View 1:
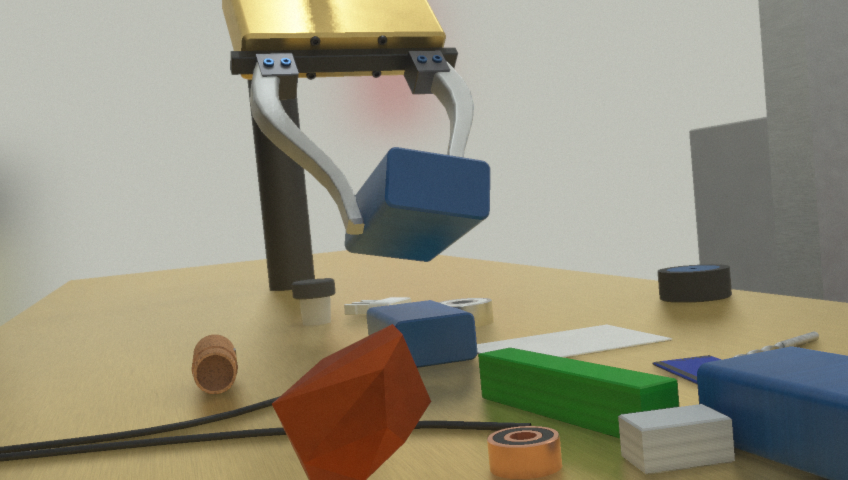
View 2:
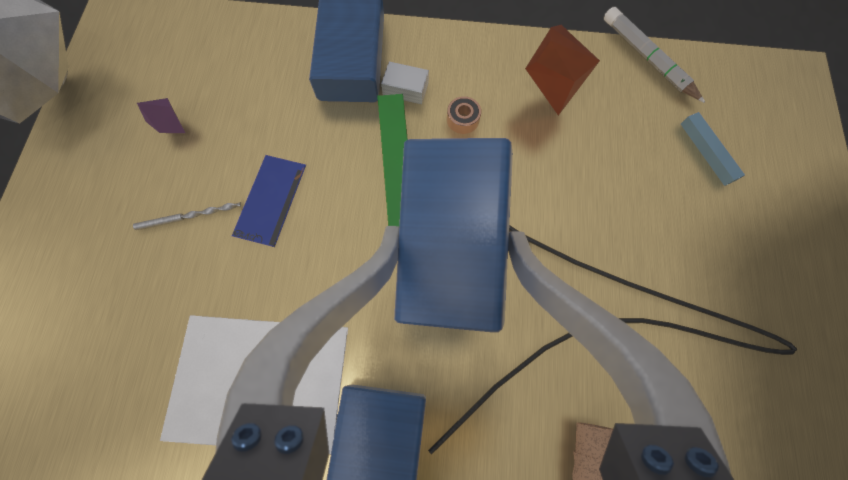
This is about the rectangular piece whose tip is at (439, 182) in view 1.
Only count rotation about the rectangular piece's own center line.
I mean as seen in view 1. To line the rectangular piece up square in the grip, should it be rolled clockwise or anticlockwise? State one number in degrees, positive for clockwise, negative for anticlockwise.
-12.7
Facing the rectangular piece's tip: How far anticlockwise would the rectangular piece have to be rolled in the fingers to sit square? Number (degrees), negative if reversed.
12.7
